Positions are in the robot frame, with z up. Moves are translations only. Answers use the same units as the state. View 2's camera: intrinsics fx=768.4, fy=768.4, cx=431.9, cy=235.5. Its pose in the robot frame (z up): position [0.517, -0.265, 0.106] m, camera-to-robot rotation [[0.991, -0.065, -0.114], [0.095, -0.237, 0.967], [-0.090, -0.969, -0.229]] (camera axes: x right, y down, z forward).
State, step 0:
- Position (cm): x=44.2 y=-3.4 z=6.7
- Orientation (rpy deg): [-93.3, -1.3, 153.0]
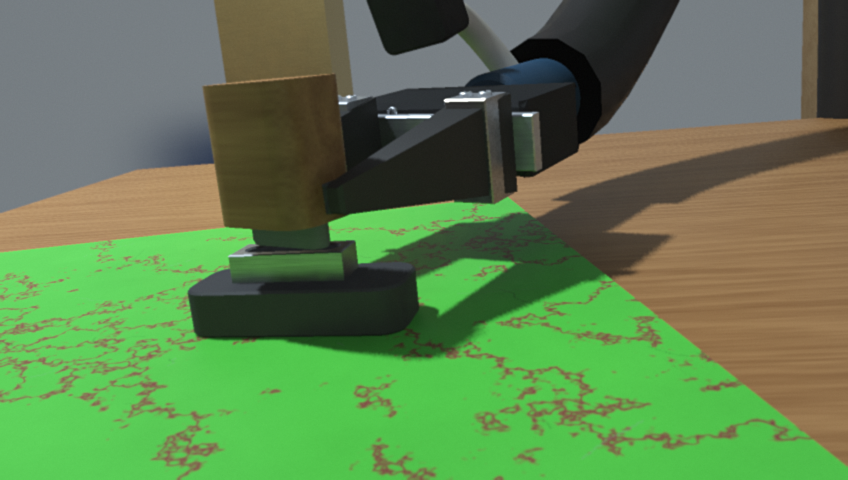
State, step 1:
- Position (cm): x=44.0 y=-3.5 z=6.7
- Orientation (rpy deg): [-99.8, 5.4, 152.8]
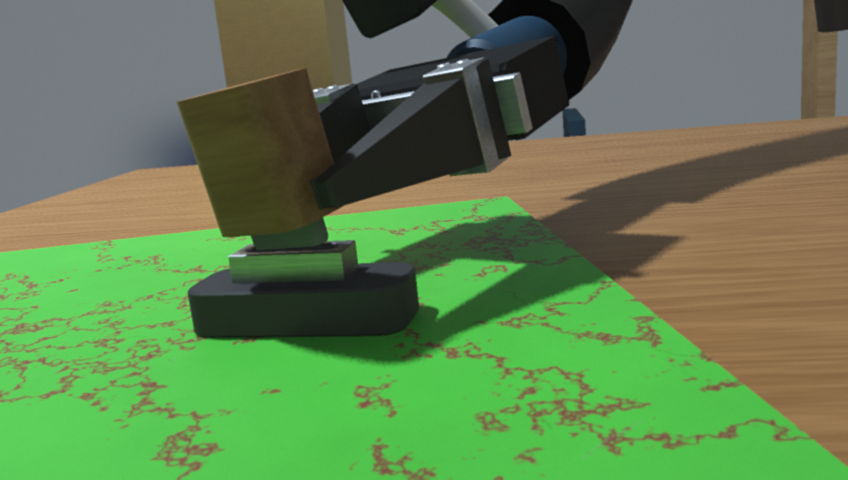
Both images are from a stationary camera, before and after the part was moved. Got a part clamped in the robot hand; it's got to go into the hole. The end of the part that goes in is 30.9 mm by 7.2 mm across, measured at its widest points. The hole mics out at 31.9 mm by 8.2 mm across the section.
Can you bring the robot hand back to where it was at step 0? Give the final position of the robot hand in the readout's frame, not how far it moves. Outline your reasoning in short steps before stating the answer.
Now at x=44.0 y=-3.5 z=6.7
Move by x=0.2 y=0.1 z=0.0
x: 44.0 + 0.2 = 44.2
y: -3.5 + 0.1 = -3.4
z: 6.7 + 0.0 = 6.7
Answer: x=44.2 y=-3.4 z=6.7
